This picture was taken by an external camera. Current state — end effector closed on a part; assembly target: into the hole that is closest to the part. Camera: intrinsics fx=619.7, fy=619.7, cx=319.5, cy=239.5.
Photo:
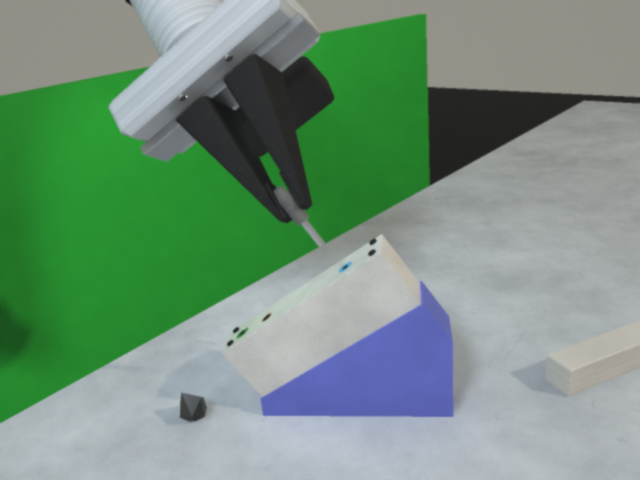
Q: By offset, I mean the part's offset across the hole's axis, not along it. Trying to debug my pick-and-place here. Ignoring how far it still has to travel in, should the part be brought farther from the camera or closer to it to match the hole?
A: Farther
